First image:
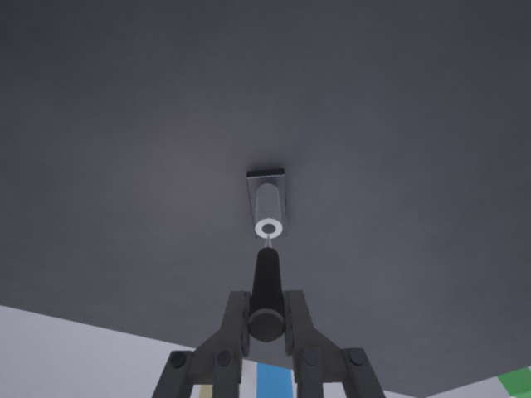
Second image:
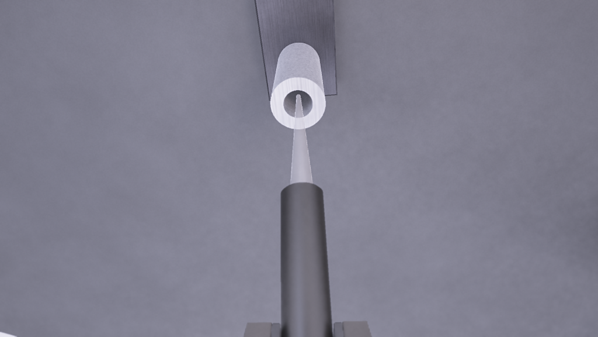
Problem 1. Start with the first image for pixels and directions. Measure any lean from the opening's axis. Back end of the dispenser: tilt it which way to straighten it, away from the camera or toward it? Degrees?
Away from the camera, 26°
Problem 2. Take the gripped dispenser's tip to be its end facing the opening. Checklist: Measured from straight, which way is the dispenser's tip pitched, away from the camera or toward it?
The tip is pitched 26° away from the camera.
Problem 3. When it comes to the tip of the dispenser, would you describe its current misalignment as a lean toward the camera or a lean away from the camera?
Away
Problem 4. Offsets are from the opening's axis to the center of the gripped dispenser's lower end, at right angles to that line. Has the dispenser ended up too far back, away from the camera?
Yes
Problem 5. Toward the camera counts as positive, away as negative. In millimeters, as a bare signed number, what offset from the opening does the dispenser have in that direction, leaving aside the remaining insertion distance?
-5
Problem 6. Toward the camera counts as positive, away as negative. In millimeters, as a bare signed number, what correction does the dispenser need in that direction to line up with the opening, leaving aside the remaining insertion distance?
5
